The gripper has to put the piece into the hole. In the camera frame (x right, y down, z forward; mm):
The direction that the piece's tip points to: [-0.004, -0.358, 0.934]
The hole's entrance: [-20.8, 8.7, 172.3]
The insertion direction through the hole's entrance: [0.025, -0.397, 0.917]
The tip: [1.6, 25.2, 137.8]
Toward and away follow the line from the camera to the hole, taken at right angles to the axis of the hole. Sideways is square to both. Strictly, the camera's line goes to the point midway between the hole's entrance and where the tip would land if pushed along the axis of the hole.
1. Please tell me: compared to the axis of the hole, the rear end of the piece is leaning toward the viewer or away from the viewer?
toward
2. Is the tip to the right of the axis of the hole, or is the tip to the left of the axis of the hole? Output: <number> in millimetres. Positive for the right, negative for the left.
23.4
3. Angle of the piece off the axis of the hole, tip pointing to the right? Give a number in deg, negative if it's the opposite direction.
-1
